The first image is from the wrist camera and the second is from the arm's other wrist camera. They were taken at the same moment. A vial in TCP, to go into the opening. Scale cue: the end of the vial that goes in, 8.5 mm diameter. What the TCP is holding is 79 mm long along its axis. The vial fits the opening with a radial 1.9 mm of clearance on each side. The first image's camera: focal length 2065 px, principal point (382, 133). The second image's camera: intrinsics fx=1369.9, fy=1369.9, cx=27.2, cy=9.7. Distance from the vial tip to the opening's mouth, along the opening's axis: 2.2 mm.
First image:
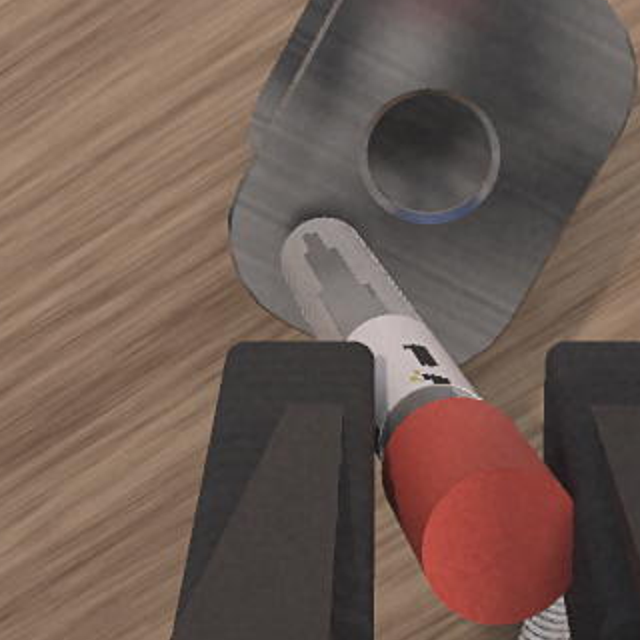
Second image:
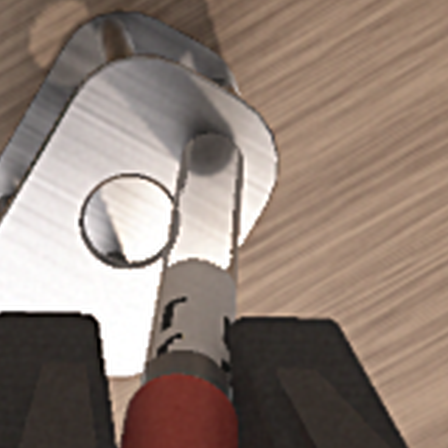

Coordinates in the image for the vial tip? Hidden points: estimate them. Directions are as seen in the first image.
(322, 257)
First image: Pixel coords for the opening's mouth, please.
(429, 157)
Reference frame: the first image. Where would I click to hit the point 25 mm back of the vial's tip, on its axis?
(362, 321)
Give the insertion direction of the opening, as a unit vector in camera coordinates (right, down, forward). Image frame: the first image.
[0.00, -0.27, 0.96]
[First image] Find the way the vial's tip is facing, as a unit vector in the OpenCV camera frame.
[-0.17, -0.17, 0.97]
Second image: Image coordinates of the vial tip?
(212, 160)
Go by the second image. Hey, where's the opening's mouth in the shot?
(129, 222)
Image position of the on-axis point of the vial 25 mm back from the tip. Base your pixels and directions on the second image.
(203, 239)
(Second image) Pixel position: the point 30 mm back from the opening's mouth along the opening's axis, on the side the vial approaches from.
(148, 306)
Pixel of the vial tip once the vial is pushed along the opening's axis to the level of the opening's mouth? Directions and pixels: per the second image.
(210, 156)
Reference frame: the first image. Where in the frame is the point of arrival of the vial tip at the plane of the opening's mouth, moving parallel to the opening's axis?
(322, 250)
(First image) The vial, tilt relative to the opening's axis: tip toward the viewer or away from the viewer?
away
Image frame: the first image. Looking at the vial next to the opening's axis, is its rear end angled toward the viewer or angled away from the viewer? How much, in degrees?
6.1° toward
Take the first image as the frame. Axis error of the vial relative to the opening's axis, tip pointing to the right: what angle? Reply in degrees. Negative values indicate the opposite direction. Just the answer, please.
-9.7
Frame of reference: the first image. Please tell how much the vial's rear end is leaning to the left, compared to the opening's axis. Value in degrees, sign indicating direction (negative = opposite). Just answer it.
-9.7
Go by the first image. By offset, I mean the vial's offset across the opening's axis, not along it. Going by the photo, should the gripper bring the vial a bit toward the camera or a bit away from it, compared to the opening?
A bit toward the camera, 10 mm.
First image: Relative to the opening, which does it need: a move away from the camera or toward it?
toward
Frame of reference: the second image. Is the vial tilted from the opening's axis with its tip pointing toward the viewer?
yes
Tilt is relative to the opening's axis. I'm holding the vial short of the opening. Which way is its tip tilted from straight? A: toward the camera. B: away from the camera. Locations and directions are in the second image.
A
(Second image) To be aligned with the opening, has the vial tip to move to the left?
yes
